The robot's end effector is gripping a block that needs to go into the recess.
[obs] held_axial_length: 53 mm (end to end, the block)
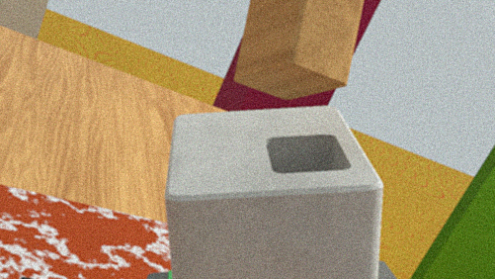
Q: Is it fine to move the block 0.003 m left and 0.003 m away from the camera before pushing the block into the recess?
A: No. That move goes the wrong way. Tilt the block's rear end 11° left and 31° towards the camera, pivoting on its leading end. Roll it 25° clockwise, as seen from its rear end. Shift the block 0.003 m right and 0.003 m away from the camera. Then slide it straight in.
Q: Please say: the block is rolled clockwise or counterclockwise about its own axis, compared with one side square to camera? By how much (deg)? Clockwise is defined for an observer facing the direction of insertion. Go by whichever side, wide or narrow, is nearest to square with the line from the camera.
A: counterclockwise, 31°
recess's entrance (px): [305, 152]
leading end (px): [288, 82]
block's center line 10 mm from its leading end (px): [300, 19]
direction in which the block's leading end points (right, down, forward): [-0.20, 0.98, -0.02]
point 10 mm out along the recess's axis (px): [306, 91]
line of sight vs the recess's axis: 71°
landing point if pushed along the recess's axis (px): [288, 158]
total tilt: 32°
